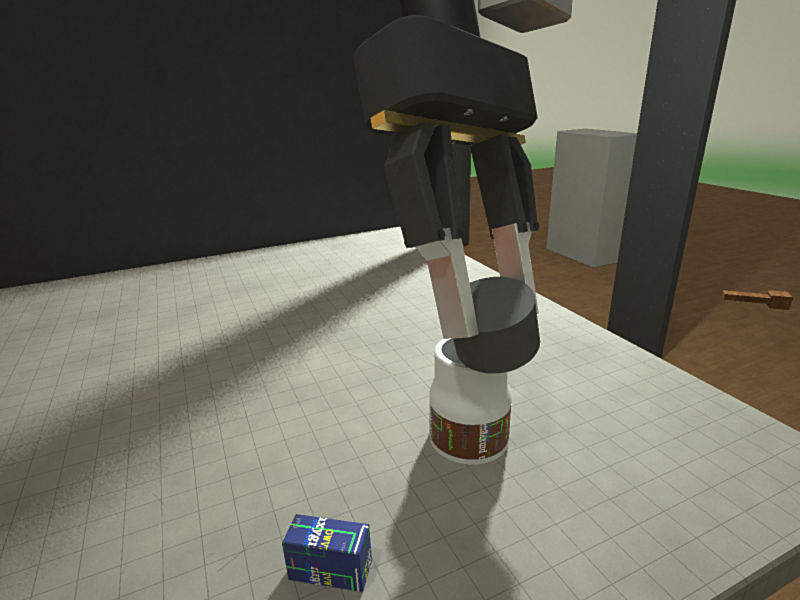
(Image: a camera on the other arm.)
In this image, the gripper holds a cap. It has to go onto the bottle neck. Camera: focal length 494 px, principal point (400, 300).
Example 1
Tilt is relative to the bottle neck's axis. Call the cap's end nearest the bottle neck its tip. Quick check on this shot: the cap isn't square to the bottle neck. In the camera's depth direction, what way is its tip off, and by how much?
Away from the camera, 14°

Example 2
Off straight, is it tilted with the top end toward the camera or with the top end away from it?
Top toward

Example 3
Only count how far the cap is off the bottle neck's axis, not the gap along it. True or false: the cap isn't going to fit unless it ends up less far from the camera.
False

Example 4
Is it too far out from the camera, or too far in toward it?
Too far in toward the camera, 8.7 mm.

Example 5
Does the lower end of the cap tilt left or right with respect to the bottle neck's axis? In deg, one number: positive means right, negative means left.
11

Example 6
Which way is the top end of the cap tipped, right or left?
It's tipped left.
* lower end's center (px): (497, 343)
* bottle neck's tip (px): (471, 349)
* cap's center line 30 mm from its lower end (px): (489, 305)
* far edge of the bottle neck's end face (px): (472, 333)
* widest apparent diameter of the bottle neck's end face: 71 px
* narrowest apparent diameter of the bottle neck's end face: 35 px
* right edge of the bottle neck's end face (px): (507, 351)
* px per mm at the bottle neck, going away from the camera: 0.8
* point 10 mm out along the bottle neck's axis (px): (471, 335)
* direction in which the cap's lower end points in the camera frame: [0.25, 0.79, 0.57]
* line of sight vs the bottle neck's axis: 60°
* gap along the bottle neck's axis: 10.1 mm
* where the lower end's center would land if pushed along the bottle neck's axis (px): (496, 358)
